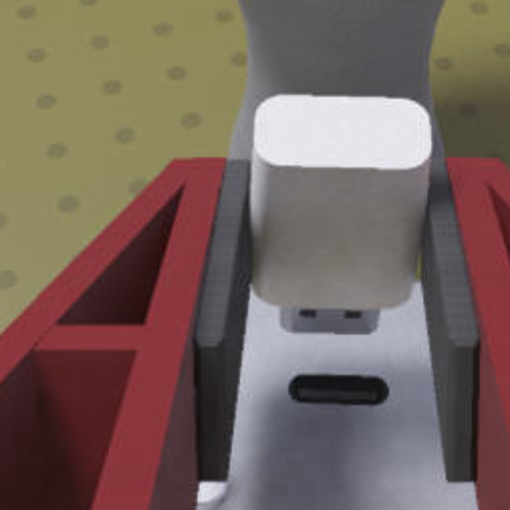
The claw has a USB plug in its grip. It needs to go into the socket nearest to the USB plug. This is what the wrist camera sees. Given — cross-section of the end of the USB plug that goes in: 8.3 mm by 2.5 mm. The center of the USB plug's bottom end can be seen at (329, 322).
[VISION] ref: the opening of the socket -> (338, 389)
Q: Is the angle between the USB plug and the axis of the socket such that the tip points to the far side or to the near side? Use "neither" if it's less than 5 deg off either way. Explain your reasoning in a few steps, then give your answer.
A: If it were straight, the USB plug would be seen about 33° from end-on
It's seen about 31° from end-on
Its back end leans 33 - 31 = 2° to the near side, so its tip points to the far side
=> neither
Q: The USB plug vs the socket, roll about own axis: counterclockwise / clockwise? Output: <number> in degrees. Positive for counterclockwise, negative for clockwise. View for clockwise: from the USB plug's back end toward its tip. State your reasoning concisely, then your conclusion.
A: Across its tip, its midline runs from (279, 320) to (378, 323)
Matched to the socket, that would run from (279, 319) to (378, 324)
So it's rolled about 2° counterclockwise
=> 2
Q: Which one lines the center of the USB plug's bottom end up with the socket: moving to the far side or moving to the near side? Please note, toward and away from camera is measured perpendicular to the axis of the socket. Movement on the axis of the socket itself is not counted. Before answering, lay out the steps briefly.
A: Tip at (329, 322), socket at (338, 389)
Gap along the axis ≈ 6.6 mm
Pushed straight in, it lands at (328, 365)
Its miss has a component of 23.6 px to the far side
Scale that way ≈ 10.51 px/mm
Offset = 23.6 / 10.51 = 2.2 mm
=> near side
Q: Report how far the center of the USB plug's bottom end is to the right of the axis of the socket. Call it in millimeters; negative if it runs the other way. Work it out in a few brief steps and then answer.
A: Tip at (329, 322), socket at (338, 389)
Gap along the axis ≈ 6.6 mm
Pushed straight in, it lands at (328, 365)
Its miss has a component of 11.1 px left
Scale that way ≈ 11.7 px/mm
Offset = 11.1 / 11.7 = 0.9 mm
=> -0.9
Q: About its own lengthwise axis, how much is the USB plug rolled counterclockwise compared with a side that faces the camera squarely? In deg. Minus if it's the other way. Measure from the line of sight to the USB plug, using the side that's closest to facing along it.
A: 4
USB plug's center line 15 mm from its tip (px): (336, 216)
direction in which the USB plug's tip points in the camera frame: [-0.03, 0.73, 0.69]
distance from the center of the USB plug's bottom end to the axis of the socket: 2.4 mm
